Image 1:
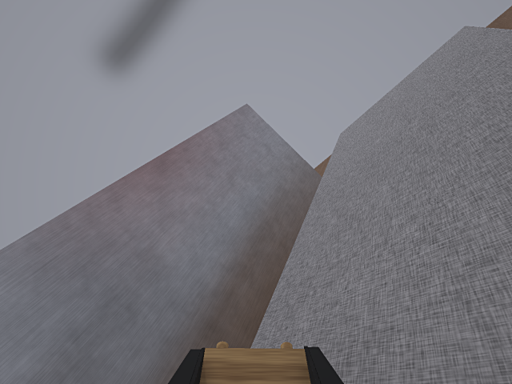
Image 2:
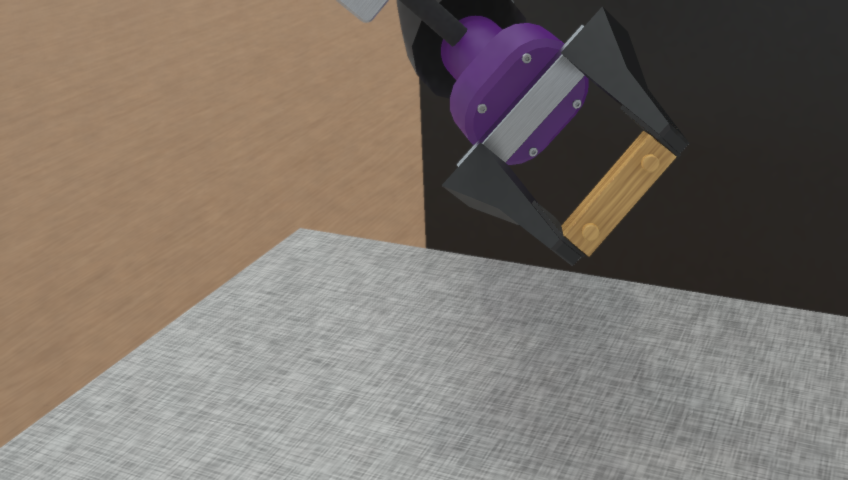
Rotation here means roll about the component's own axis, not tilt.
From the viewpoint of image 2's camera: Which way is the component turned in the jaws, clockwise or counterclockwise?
counterclockwise
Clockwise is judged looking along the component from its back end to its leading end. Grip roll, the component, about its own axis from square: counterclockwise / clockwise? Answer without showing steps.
clockwise
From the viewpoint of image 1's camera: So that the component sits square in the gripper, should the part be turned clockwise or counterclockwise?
counterclockwise
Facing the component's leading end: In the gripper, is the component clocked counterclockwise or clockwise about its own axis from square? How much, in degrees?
3° counterclockwise
